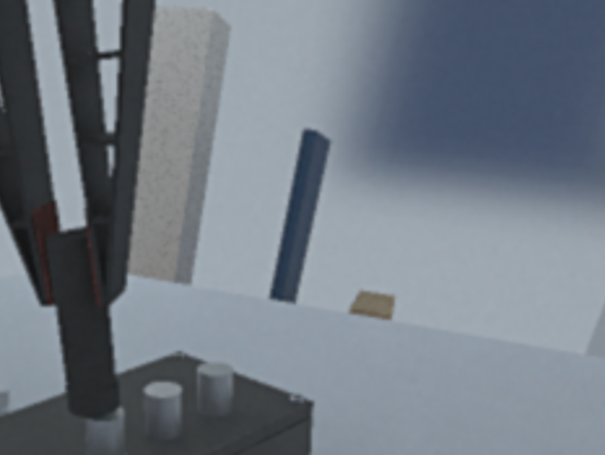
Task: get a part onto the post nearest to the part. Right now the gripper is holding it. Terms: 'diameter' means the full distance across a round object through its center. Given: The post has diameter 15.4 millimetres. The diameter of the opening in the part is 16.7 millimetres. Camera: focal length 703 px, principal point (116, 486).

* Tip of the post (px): (104, 412)
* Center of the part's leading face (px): (94, 406)
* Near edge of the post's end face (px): (104, 421)
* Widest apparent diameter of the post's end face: 39 px
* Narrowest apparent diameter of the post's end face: 17 px
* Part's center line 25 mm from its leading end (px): (87, 345)
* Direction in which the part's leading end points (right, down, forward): [0.09, 0.84, 0.54]
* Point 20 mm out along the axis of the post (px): (101, 364)
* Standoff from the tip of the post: 2 mm
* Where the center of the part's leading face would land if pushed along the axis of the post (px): (94, 411)
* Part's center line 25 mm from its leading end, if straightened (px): (90, 344)
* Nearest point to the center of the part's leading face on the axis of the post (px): (103, 407)
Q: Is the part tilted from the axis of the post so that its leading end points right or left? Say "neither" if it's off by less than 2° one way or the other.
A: Right
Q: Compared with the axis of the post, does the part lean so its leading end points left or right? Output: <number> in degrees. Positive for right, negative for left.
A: 3
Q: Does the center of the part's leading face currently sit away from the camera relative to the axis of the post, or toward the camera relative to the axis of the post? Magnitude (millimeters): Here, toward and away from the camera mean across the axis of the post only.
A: Can't tell exactly from this view: somewhere between 4 mm toward and 7 mm away. A closer look or another angle would help.
